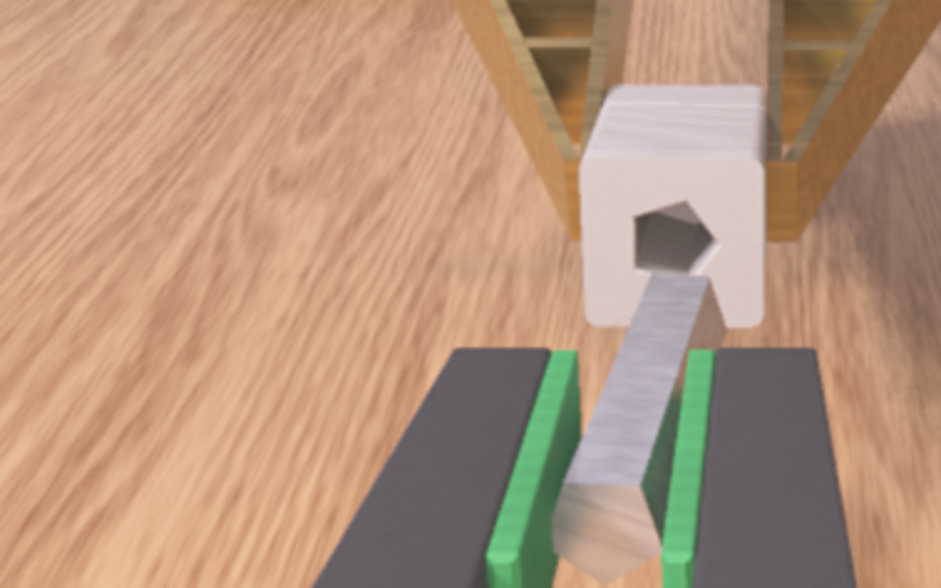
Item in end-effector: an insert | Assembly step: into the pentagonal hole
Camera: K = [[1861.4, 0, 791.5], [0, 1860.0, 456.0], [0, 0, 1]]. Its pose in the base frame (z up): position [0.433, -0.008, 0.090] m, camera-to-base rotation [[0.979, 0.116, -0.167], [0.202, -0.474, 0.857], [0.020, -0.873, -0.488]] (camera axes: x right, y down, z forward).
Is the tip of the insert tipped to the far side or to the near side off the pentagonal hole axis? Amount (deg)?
1° to the near side

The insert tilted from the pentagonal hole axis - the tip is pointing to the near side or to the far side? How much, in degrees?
1° to the near side

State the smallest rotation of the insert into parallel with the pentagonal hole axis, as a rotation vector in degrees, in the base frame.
[-1, 0, 4]

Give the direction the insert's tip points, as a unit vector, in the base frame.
[-0.13, 0.99, -0.07]

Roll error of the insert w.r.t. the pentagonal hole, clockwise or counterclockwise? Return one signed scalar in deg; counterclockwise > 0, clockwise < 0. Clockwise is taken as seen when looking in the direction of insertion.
-19

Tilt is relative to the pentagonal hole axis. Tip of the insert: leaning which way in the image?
Right

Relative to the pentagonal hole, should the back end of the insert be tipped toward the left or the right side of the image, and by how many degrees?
Toward the right side, 4 degrees

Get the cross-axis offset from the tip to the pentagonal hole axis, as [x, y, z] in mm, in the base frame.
[-1.7, -0.3, 0.0]

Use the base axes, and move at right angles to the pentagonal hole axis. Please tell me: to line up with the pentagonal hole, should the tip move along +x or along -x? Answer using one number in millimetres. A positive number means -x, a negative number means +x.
1.7
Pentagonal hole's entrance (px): (672, 244)
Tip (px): (680, 312)
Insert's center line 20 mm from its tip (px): (646, 407)
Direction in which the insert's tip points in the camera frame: [0.07, -0.42, 0.90]
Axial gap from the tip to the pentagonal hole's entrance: 18.1 mm
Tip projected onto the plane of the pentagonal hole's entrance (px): (691, 244)
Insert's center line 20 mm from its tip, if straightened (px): (665, 405)
